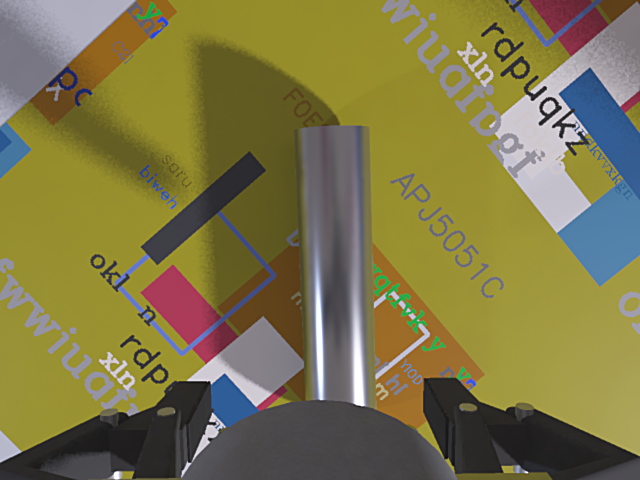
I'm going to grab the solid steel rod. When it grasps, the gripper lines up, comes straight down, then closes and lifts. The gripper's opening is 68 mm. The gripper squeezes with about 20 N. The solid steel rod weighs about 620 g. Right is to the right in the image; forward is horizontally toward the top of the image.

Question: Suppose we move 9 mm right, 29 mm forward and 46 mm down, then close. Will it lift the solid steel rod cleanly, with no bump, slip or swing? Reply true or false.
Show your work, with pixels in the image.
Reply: Open fingertips: (255, 279) and (423, 277)
Their height above the table: 11 mm
Way in: clear.
The fingers overlap it by 18 mm from their tips.
Width at the pads: 28 mm
Once gripped, the pads press on it head-on.
Weight: about 620 g
Center of mass: (336, 285), 2 mm horizontally from the middle of where it's gripped
The pads can hold that.
Answer: true

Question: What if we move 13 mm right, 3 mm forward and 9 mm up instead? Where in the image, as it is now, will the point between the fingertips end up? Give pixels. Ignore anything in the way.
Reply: (361, 399)

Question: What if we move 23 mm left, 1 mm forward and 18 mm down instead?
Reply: (253, 370)

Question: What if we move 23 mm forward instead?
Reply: (317, 325)

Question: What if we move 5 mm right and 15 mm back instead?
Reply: (331, 439)

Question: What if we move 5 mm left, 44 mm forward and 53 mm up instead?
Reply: (294, 303)
